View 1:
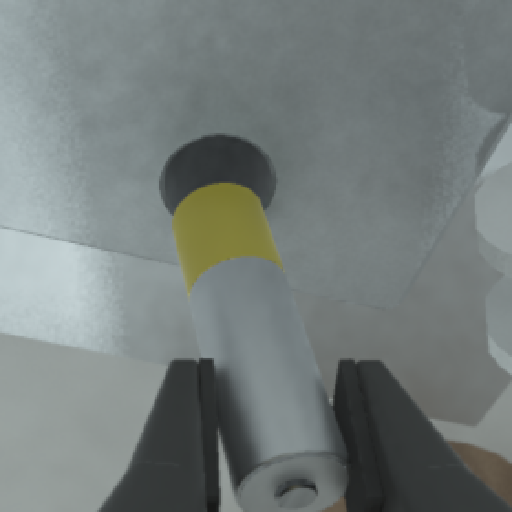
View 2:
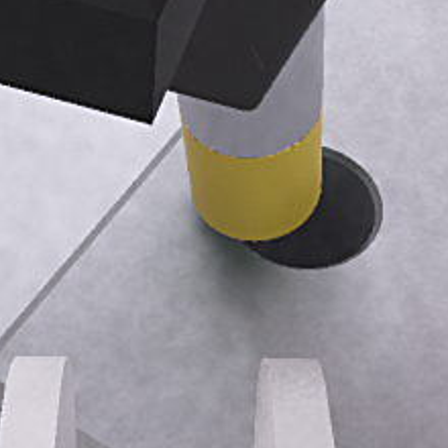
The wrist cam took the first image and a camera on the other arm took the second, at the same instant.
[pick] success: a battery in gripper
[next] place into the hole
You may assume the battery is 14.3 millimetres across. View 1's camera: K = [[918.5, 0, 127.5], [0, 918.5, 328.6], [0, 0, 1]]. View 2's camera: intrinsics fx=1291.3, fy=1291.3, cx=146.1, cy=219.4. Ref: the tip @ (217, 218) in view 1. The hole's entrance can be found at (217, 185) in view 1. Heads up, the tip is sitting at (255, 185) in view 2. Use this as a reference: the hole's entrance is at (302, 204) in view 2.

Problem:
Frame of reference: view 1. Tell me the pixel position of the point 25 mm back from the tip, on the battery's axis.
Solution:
(250, 335)

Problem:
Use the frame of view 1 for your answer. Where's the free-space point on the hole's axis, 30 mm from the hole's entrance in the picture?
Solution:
(226, 317)

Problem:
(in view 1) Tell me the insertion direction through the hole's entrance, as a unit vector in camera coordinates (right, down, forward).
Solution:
[0.03, -0.68, 0.73]

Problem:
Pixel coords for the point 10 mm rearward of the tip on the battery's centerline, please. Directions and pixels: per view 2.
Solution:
(252, 135)

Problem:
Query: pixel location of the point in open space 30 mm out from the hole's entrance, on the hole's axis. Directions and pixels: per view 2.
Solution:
(334, 4)

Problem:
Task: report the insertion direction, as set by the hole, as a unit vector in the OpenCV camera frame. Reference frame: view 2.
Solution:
[0.00, 0.60, 0.80]

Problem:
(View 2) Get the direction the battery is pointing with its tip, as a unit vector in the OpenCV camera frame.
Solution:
[0.11, 0.50, 0.86]

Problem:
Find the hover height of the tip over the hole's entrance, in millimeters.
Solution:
1 mm

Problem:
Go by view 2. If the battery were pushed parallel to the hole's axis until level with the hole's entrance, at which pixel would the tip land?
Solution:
(254, 192)

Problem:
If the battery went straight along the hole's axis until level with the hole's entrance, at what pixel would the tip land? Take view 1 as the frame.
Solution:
(216, 214)

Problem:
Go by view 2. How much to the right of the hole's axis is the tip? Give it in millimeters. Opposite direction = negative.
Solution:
-5

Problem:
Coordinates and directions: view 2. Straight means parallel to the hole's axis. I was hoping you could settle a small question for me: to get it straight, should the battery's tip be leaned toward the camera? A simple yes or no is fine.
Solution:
Yes

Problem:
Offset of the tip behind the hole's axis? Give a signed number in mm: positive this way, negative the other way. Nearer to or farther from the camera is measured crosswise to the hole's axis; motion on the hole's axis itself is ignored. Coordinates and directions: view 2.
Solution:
1

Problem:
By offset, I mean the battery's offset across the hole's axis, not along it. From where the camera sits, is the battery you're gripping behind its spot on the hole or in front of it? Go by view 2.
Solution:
Behind

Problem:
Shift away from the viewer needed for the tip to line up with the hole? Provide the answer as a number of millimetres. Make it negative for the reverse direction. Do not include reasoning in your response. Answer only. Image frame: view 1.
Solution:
-5

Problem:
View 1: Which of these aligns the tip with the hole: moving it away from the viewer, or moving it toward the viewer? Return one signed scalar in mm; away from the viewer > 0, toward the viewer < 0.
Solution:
-5
